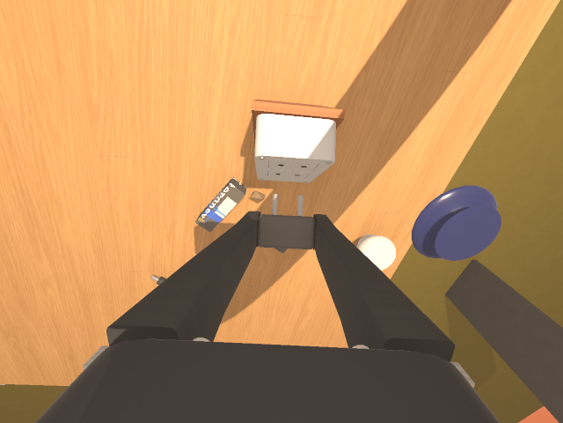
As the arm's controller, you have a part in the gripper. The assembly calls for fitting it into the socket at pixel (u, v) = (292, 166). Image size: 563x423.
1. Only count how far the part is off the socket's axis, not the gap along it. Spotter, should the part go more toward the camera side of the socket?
No
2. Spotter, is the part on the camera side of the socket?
Yes
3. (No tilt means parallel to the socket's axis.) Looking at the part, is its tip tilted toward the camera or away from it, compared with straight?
away
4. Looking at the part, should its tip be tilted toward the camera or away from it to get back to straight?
toward
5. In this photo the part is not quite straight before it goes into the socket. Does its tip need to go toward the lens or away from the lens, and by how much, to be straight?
Toward the lens, 4°
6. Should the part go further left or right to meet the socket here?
right
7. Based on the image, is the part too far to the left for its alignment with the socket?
Yes
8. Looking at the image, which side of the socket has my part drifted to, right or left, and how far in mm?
Left, 2.7 mm
